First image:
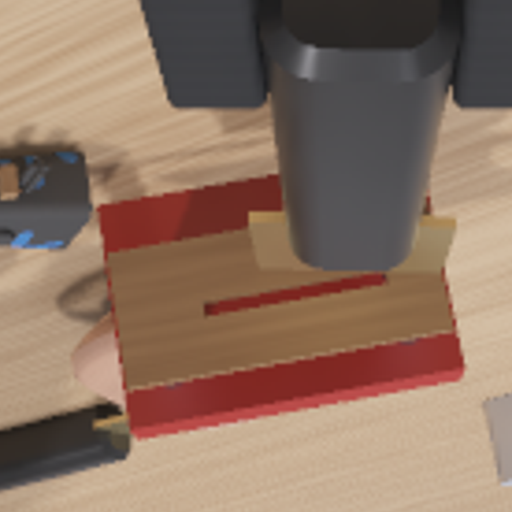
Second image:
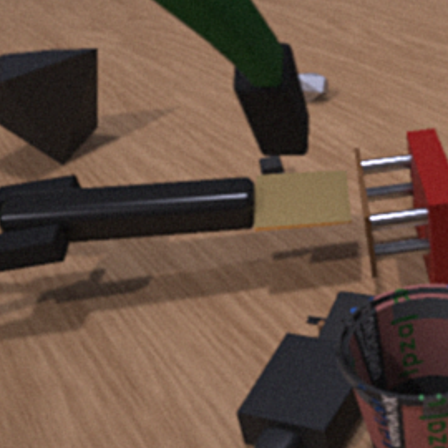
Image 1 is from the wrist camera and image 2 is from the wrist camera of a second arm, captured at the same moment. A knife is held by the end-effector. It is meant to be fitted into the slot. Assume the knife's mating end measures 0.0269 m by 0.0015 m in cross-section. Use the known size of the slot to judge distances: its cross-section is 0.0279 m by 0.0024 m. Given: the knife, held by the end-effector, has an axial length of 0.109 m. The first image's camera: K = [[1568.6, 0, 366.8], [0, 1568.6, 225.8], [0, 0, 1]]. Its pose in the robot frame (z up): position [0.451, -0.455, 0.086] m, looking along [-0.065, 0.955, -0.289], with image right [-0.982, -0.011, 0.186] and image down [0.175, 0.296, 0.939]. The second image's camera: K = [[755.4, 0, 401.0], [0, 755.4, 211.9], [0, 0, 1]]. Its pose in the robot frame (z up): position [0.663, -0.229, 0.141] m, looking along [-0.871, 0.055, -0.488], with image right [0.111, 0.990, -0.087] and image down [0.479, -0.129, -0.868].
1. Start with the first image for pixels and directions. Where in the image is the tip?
(350, 268)

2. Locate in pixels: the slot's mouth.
(295, 292)

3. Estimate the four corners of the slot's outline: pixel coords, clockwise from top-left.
(202, 301), (385, 268), (388, 283), (205, 316)

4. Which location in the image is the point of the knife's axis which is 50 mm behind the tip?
(354, 180)

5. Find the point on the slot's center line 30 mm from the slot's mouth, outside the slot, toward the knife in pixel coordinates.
(287, 234)

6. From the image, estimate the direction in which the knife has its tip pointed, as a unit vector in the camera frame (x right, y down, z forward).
[-0.02, 0.23, 0.97]

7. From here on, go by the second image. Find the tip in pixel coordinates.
(348, 195)

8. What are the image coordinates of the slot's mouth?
(361, 203)

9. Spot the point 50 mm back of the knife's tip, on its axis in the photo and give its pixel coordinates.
(196, 206)

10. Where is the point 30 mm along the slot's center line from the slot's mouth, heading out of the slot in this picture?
(268, 215)

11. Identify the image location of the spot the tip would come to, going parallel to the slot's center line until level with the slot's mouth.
(360, 194)

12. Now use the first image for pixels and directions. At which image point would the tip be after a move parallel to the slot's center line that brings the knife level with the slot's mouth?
(350, 275)

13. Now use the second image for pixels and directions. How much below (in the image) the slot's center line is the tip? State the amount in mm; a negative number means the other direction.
-3

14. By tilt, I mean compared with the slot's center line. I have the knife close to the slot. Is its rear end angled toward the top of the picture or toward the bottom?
Top

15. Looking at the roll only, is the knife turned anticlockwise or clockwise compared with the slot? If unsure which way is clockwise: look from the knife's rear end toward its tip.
clockwise

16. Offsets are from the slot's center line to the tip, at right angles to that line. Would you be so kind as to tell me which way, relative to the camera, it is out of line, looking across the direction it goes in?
Away from the camera

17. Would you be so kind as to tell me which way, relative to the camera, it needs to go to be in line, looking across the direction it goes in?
Toward the camera

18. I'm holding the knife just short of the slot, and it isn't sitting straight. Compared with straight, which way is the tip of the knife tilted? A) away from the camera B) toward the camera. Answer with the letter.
A

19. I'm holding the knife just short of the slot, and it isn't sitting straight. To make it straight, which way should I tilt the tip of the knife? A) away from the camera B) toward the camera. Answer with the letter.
B

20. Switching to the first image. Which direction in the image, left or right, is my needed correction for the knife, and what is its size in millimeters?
Left, 8 mm
